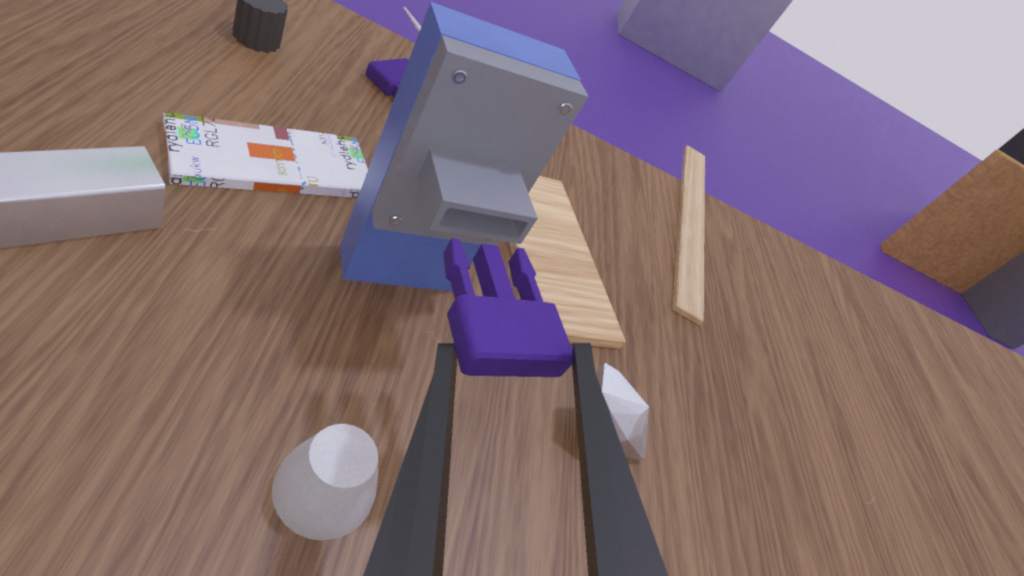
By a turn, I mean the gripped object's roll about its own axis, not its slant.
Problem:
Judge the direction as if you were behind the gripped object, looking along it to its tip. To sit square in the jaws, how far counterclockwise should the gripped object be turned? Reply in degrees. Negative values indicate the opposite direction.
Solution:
27

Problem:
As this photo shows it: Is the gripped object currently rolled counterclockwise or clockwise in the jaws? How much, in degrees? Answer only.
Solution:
Clockwise, 27 degrees

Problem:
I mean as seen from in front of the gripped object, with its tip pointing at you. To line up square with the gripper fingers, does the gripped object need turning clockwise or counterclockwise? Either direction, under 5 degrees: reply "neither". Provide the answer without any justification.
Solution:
Clockwise
